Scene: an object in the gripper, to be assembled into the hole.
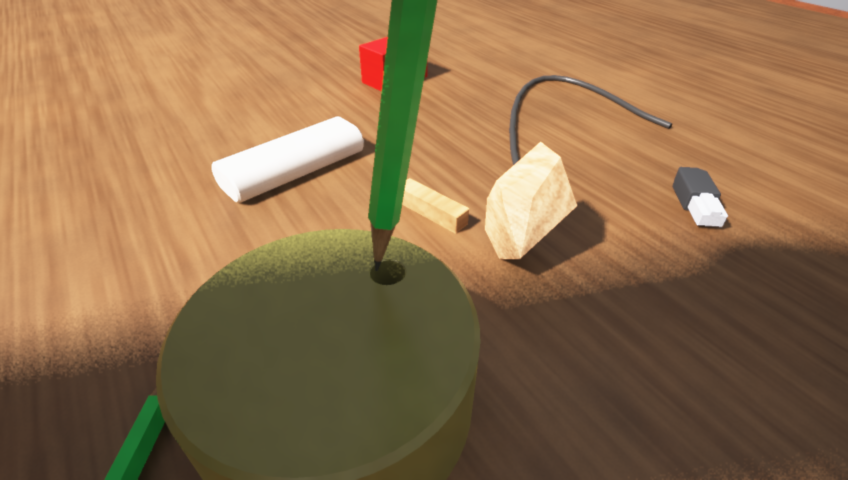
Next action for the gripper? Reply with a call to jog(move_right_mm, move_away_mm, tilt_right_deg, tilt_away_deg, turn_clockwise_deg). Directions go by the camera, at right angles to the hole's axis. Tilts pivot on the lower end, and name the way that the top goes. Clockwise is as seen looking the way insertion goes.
jog(3.5, 1.9, -9, 5, 0)
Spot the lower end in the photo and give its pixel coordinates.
(376, 269)
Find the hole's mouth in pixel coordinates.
(387, 271)
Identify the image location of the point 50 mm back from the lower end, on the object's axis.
(395, 136)
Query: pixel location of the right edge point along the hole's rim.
(405, 270)
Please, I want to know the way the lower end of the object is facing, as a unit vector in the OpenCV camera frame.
[-0.16, 0.70, 0.69]
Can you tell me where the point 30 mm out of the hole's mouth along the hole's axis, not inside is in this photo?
(382, 196)
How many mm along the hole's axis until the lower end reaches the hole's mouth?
3.0 mm
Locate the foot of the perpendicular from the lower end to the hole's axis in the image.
(387, 265)
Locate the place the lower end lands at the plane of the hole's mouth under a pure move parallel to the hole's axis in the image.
(377, 276)
